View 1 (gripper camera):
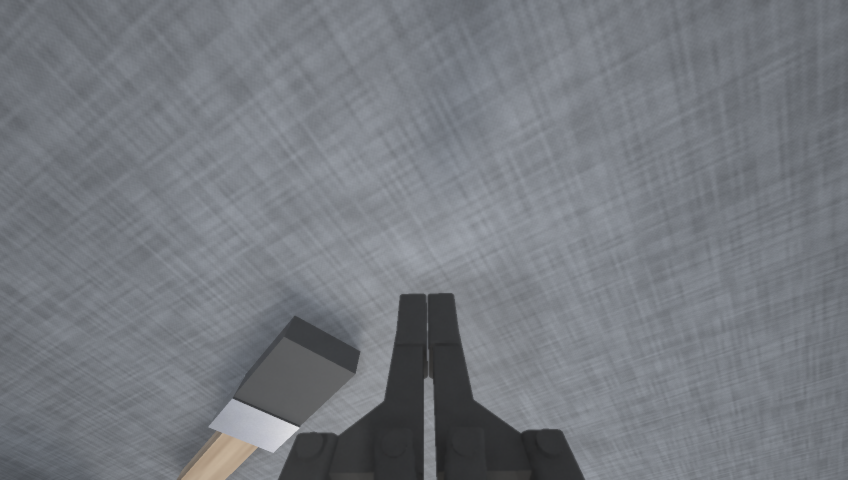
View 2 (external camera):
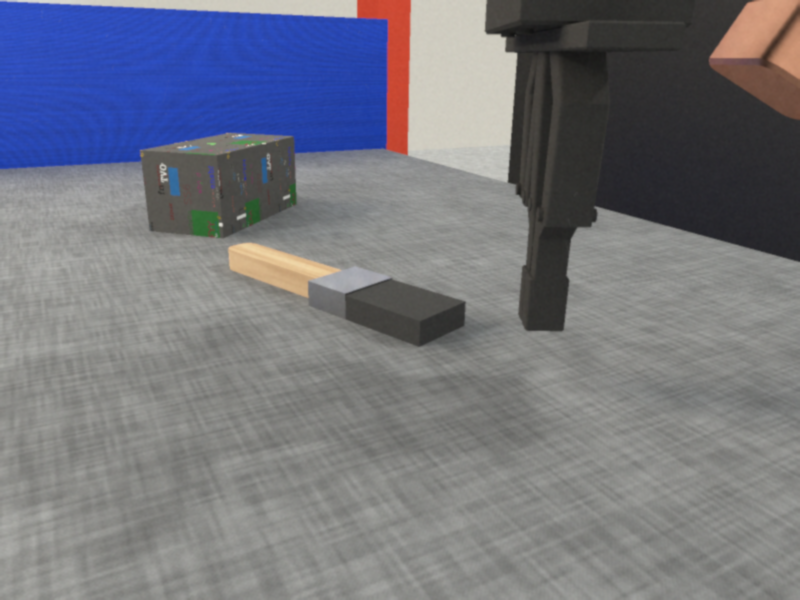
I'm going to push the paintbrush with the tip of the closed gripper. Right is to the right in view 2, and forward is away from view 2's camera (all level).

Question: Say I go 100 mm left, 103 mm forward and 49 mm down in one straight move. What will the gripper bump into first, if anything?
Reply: The paintbrush
